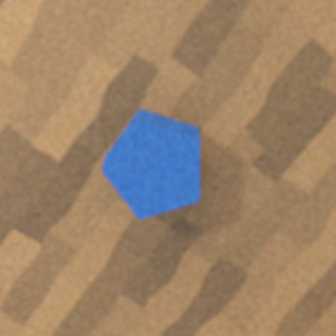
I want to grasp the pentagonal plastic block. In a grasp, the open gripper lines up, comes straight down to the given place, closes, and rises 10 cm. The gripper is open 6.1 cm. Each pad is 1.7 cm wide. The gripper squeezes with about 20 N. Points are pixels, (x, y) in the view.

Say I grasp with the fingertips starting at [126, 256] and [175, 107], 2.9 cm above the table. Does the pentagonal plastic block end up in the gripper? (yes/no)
no
